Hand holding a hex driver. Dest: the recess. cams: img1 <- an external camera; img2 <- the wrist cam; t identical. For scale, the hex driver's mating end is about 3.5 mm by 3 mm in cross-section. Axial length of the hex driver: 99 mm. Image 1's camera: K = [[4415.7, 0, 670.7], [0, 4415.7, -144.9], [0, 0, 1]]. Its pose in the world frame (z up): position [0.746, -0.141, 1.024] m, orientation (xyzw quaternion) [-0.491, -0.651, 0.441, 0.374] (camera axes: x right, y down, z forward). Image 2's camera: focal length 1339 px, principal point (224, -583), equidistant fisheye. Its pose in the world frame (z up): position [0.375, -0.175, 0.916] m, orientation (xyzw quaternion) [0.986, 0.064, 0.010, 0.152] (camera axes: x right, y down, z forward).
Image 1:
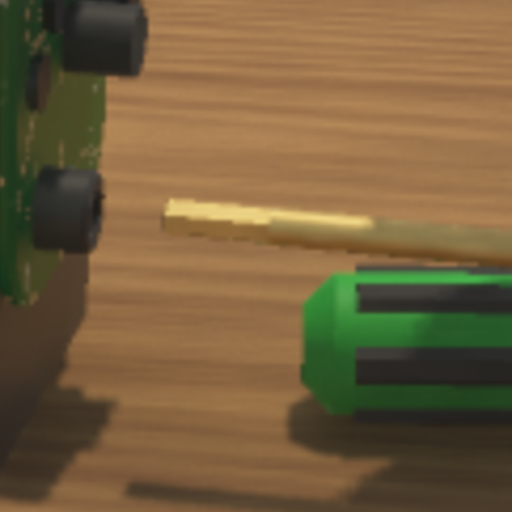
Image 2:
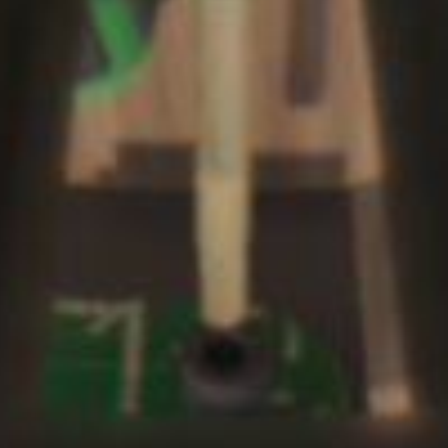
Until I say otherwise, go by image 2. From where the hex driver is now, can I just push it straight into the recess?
Yes. It's lined up and straight, so slide it straight in.
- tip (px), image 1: (166, 216)
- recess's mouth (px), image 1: (95, 213)
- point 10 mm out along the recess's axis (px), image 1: (200, 223)
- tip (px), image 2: (223, 312)
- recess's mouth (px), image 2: (225, 352)
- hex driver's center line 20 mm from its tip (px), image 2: (223, 155)
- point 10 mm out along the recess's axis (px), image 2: (225, 286)
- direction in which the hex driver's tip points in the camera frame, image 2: [0.00, 0.95, 0.30]
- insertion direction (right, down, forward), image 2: [0.00, 0.95, 0.30]
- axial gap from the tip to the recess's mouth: 6.7 mm
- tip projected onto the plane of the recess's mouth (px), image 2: (223, 354)
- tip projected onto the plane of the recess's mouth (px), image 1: (96, 209)

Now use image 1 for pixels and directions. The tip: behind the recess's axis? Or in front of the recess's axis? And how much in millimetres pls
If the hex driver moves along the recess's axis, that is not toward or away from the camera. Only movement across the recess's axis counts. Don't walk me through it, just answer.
behind, 0.1 mm
